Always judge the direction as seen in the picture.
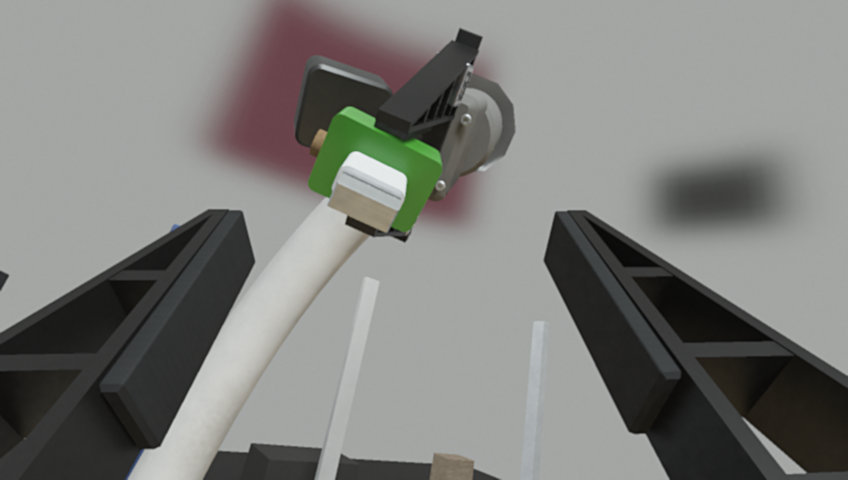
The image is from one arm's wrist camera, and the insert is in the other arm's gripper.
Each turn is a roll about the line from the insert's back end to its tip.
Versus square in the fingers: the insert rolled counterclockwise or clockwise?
Clockwise
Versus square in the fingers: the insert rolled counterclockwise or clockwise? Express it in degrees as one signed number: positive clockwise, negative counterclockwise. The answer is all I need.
7
